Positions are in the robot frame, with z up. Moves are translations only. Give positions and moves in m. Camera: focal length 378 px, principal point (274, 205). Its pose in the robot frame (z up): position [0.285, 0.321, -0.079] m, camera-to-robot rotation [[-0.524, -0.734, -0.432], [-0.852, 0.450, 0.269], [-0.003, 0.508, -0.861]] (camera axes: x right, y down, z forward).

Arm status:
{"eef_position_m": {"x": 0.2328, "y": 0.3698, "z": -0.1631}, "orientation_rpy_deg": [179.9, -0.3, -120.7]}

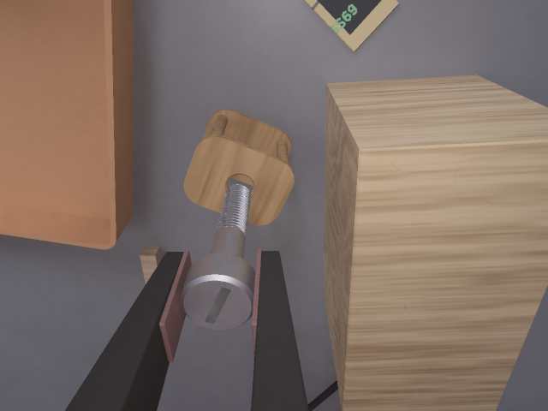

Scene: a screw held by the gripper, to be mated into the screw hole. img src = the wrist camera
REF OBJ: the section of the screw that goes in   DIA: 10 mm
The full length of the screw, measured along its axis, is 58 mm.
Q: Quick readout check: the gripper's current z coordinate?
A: -0.1631
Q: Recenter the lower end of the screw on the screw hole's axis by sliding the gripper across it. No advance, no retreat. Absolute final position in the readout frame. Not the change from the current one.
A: {"x": 0.2327, "y": 0.3697, "z": -0.1631}
